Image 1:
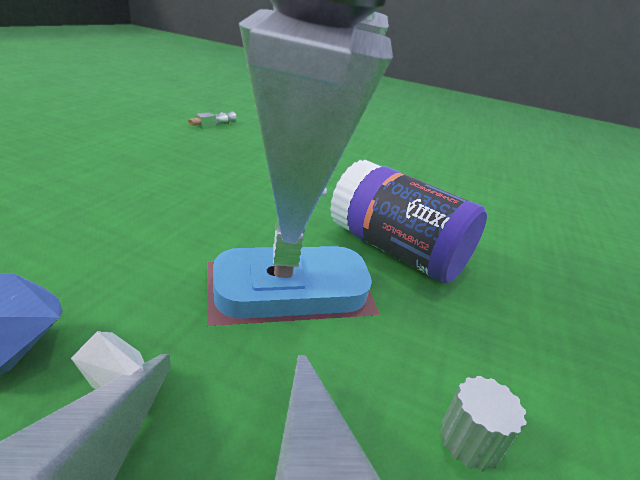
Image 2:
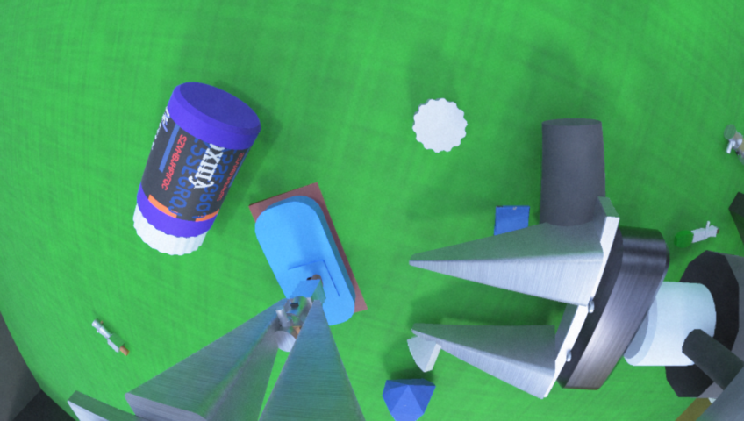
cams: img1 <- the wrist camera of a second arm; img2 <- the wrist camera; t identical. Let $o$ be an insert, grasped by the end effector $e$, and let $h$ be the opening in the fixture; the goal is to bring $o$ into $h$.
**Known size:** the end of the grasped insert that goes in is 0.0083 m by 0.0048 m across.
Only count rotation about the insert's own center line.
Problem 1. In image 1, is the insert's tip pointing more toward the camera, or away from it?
Away
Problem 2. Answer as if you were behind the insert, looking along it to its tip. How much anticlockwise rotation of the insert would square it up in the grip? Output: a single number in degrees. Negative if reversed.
-11
